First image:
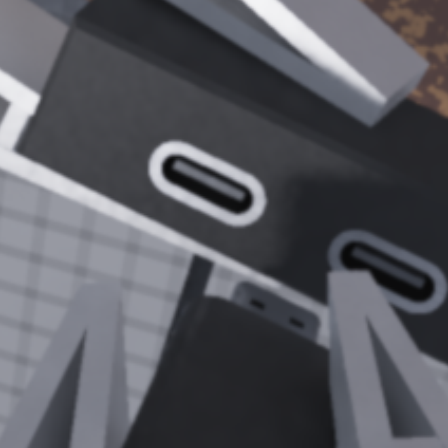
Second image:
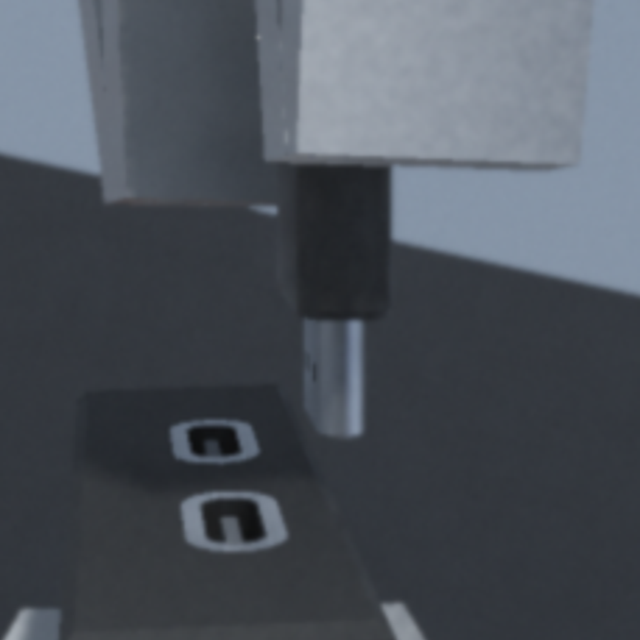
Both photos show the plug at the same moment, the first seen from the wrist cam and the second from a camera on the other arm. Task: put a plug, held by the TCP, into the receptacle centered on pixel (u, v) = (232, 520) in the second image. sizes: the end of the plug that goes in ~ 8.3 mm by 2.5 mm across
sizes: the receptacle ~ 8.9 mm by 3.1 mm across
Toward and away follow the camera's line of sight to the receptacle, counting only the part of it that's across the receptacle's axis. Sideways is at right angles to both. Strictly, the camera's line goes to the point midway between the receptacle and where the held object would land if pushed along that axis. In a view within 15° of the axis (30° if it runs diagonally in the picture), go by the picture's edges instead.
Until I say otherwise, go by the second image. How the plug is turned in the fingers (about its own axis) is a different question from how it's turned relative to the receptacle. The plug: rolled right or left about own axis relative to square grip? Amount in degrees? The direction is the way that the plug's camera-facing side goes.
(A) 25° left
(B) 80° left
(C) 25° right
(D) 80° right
A
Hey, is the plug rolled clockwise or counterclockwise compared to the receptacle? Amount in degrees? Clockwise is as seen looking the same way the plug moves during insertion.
0°
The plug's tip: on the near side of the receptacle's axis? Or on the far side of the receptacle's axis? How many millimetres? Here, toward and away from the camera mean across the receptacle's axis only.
Far side, 11 mm
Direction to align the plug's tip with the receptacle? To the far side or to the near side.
Near side
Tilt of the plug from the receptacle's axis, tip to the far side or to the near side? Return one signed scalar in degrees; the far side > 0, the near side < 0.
0
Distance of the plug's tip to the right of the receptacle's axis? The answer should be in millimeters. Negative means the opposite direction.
6
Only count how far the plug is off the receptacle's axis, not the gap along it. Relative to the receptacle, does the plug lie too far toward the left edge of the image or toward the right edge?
It lies too far toward the right edge.
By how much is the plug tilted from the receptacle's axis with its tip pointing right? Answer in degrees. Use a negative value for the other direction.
-1
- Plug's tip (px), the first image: (276, 307)
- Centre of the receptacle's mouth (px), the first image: (207, 183)
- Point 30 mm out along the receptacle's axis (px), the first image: (123, 348)
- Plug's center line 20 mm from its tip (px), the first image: (237, 435)
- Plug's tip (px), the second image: (332, 423)
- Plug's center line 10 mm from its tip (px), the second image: (332, 248)
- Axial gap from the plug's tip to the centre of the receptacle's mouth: 3 mm
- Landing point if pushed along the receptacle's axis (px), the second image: (333, 467)
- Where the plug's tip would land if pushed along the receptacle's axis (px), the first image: (280, 294)
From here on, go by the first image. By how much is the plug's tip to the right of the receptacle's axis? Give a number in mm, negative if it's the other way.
10
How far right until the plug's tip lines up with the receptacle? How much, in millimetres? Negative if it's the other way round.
-10
